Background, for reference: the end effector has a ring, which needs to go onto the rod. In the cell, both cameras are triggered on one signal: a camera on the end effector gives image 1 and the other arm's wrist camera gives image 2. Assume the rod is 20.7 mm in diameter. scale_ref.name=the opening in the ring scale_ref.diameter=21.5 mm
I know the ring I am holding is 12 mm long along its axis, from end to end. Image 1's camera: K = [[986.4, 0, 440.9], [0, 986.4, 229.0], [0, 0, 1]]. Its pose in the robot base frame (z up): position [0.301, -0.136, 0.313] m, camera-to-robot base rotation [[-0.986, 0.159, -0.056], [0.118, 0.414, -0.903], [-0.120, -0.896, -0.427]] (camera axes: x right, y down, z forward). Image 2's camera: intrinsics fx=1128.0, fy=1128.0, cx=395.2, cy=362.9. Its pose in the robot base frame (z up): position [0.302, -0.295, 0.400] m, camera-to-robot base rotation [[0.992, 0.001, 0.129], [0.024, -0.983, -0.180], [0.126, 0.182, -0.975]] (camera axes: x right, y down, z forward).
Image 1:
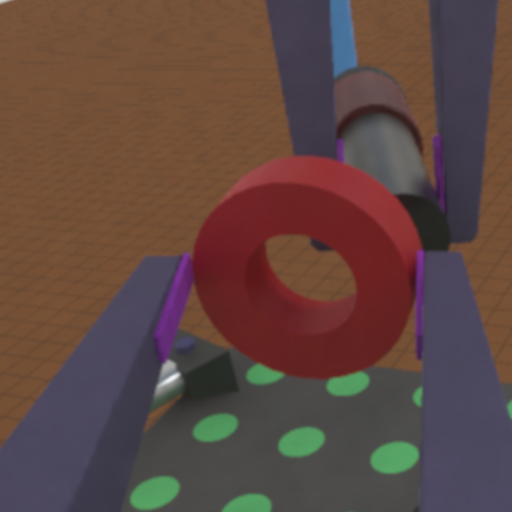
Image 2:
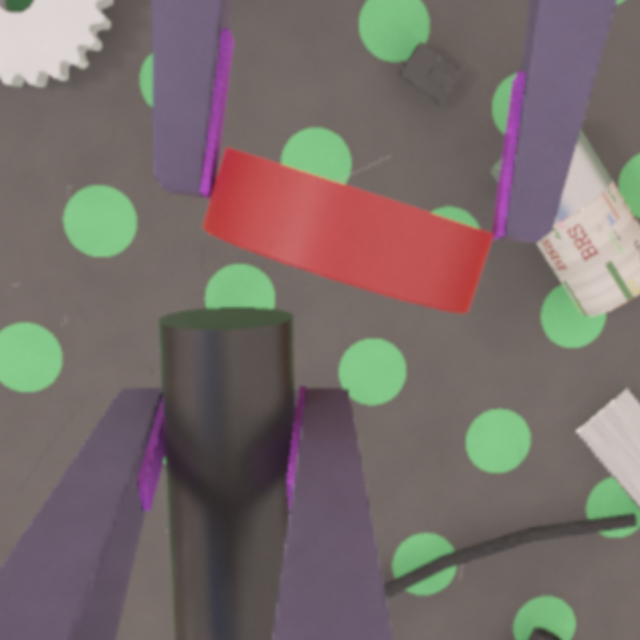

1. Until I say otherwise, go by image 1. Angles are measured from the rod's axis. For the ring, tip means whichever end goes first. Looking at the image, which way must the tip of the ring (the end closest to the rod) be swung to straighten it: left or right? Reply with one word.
left
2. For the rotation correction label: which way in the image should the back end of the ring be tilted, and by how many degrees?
Right, 19°
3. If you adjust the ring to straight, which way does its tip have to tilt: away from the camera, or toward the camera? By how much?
Away from the camera, 2 degrees
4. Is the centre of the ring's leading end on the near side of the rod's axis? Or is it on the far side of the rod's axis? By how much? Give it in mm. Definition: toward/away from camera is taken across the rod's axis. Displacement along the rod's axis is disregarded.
near side, 3.6 mm
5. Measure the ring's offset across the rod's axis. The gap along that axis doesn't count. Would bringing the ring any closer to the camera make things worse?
Yes
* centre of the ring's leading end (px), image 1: (318, 254)
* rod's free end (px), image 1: (401, 240)
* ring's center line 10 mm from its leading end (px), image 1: (303, 279)
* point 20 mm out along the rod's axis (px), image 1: (413, 282)
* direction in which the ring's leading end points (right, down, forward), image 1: [0.17, -0.45, 0.88]
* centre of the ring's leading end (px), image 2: (336, 270)
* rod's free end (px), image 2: (226, 317)
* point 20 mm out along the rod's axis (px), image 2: (221, 187)
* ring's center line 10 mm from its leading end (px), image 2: (356, 207)
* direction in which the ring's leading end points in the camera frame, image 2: [-0.31, 0.94, 0.13]
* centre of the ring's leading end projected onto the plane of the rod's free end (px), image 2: (337, 318)
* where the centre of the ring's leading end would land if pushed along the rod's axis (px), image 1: (317, 239)
